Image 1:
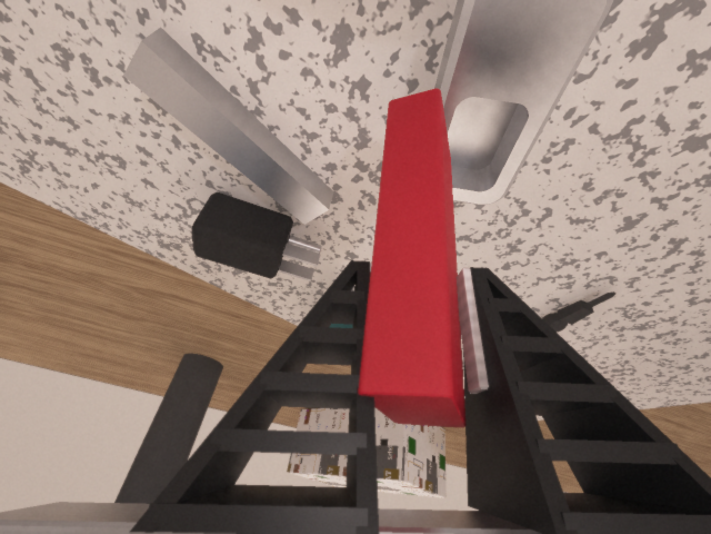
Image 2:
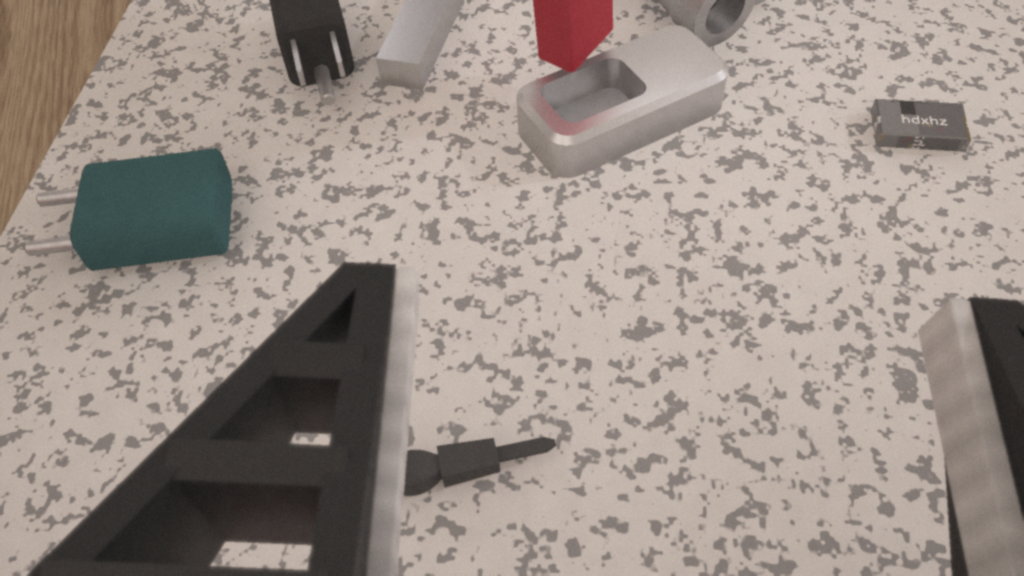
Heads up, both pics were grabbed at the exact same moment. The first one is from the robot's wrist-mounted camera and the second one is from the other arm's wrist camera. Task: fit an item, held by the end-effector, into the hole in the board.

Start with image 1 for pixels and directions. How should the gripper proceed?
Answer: Swing the item's tail end 5° toward the camera, pivoting on its tip. Turn it 24° clockwise, as seen from its tail end. Shift the item 15 mm right and 10 mm away from the camera. Then push it straight in.

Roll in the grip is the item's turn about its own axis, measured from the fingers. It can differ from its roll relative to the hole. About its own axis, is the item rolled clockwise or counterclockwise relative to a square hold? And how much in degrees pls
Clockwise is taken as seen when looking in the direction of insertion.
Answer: counterclockwise, 24°

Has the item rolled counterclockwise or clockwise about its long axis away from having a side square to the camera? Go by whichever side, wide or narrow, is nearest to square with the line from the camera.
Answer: counterclockwise
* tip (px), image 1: [421, 132]
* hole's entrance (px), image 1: [476, 149]
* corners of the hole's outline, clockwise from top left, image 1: [460, 94], [534, 106], [490, 193], [431, 184]
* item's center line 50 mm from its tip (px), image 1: [419, 285]
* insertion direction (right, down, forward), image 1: [0.14, -0.78, 0.61]
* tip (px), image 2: [576, 43]
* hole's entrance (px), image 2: [593, 89]
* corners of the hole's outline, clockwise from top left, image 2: [535, 88], [616, 54], [652, 90], [568, 126]
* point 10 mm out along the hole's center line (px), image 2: [594, 63]
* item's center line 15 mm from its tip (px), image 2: [574, 5]
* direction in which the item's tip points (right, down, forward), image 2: [0.10, 0.53, 0.84]
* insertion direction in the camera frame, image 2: [0.04, 0.60, 0.80]
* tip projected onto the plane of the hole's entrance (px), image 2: [575, 52]
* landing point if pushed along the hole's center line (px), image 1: [421, 125]
